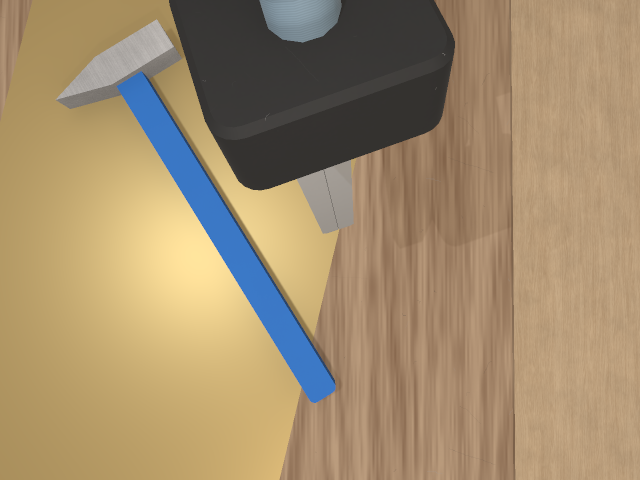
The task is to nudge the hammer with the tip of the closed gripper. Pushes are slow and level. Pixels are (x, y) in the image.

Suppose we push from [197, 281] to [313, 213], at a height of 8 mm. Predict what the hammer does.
It slides, and turns counterclockwise by about 30° (seen from above).
